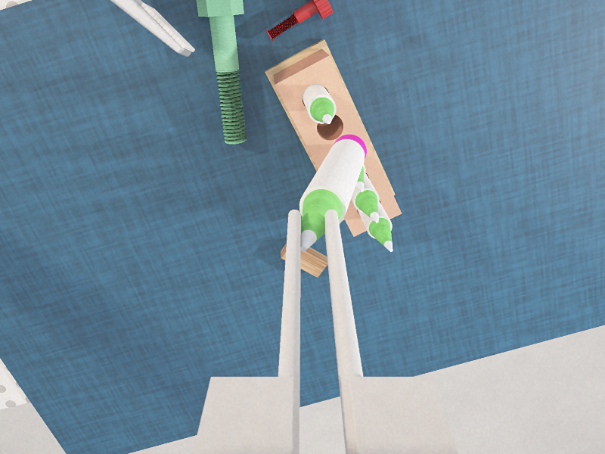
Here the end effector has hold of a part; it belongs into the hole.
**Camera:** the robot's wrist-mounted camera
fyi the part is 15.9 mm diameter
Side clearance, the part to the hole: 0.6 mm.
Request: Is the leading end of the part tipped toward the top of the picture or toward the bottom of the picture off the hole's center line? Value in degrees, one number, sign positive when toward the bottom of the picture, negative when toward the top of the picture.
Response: +1
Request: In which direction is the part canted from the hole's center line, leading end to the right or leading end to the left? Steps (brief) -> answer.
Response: Leading end at [349, 150]
50 mm back along its center line: [333, 185]
If it were straight, that would be at [371, 188]
The difference has a component of 37.5 px to the left
At about 2.63 px/mm, that's 37.5 / 2.63 = 14.3 mm
Its rear end leans asin(14.3 / 50) = 17° that way, so its leading end points to the right
=> right
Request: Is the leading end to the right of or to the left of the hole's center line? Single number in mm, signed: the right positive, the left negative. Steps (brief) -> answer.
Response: Leading end at [349, 150], hole at [330, 127]
Gap along the axis ≈ 90.0 mm
Pushed straight in, it lands at [326, 109]
Its miss has a component of 4.1 px to the left
Scale that way ≈ 1.57 px/mm
Offset = 4.1 / 1.57 = 2.6 mm
=> -2.6
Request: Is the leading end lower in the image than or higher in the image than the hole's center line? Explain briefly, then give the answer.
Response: Leading end at [349, 150], hole at [330, 127]
Gap along the axis ≈ 90.0 mm
Pushed straight in, it lands at [326, 109]
Its miss has a component of 17.7 px toward the top of the picture
Scale that way ≈ 1.58 px/mm
Offset = 17.7 / 1.58 = 11.2 mm
=> higher
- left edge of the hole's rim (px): [316, 127]
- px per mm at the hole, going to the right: 1.6
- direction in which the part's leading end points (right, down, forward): [0.21, -0.40, 0.89]
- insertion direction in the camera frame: [-0.08, -0.42, 0.90]
